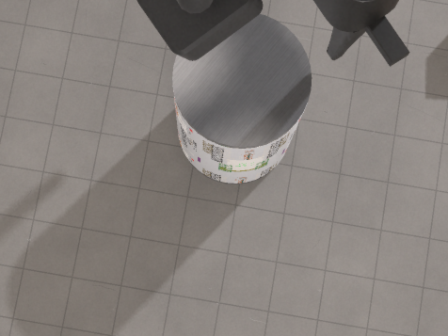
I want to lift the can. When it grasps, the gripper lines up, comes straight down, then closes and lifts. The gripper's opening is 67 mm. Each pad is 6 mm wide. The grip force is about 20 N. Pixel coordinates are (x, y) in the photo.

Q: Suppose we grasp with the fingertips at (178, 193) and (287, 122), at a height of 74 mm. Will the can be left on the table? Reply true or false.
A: true
